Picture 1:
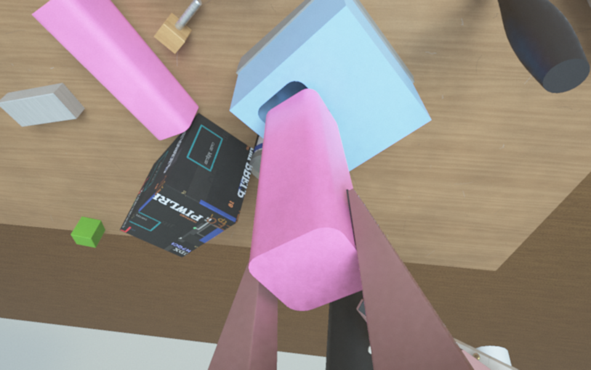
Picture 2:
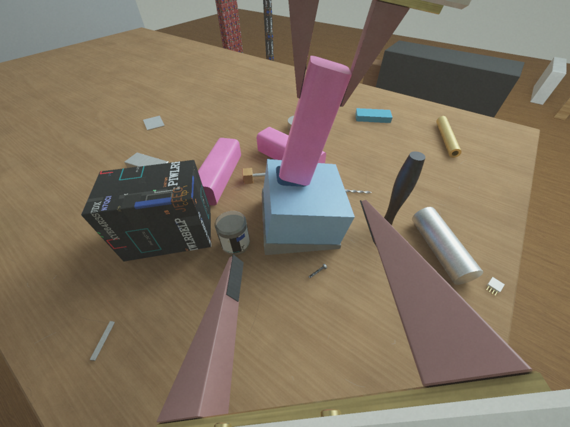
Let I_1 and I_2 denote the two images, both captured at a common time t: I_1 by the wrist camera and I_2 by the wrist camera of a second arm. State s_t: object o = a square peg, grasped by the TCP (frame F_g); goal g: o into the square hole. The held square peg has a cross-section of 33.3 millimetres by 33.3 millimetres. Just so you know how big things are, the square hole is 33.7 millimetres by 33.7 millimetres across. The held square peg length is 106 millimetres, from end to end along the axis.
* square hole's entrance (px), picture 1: x=294, y=114
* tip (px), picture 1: x=302, y=123
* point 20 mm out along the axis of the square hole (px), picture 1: x=294, y=134
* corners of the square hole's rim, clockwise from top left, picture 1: x=252, y=112, x=296, y=75, x=335, y=116, x=292, y=147
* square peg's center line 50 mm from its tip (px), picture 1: x=305, y=173
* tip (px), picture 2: x=295, y=174
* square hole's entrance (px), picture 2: x=291, y=175
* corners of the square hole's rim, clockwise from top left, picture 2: x=275, y=165, x=304, y=167, x=308, y=187, x=277, y=185
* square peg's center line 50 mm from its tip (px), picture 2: x=309, y=130
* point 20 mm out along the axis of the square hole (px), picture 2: x=295, y=160
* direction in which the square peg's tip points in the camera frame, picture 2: [-0.24, 0.72, 0.65]
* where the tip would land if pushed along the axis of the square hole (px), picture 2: x=293, y=178
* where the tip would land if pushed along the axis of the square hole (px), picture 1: x=302, y=117
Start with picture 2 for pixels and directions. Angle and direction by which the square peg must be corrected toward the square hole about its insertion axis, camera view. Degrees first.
10° counterclockwise
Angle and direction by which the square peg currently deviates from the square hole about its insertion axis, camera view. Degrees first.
10° clockwise
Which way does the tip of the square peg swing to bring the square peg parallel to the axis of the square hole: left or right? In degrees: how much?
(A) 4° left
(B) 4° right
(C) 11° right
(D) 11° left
B
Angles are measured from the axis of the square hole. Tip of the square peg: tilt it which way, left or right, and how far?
4° to the right
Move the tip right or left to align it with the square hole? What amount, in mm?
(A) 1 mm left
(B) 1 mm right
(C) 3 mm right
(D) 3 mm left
D
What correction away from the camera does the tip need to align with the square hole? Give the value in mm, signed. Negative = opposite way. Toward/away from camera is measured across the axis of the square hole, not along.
4
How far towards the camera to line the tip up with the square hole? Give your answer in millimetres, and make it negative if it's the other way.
-4
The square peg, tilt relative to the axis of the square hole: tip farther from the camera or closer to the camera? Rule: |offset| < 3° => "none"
closer
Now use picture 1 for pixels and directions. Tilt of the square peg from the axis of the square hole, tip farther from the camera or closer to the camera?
farther
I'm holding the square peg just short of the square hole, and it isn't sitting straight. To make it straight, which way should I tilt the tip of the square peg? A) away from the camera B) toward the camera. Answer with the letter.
B
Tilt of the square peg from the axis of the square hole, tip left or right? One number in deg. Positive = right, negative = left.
-1
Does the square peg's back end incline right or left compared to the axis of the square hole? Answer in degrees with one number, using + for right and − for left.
1
